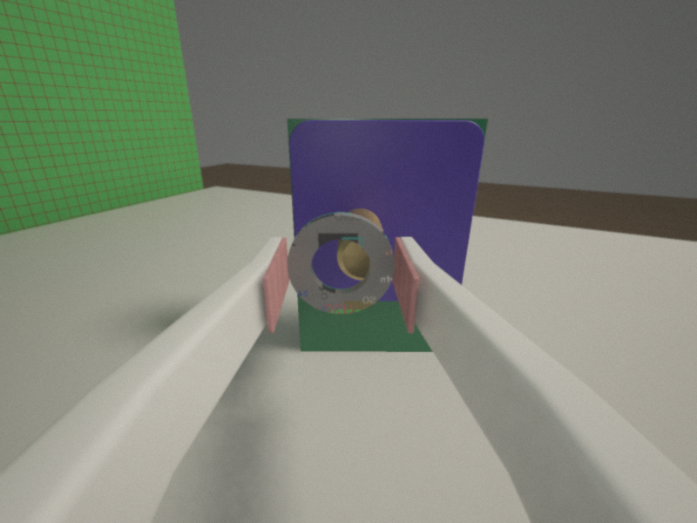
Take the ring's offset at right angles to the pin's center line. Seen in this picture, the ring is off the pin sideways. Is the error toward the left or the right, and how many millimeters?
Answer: Toward the left, 8.6 mm
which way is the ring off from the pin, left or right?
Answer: left
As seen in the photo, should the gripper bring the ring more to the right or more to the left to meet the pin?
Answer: It should bring it more to the right.
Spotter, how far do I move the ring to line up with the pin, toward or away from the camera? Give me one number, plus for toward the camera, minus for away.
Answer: -1.1 mm
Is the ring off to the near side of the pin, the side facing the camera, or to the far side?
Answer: near
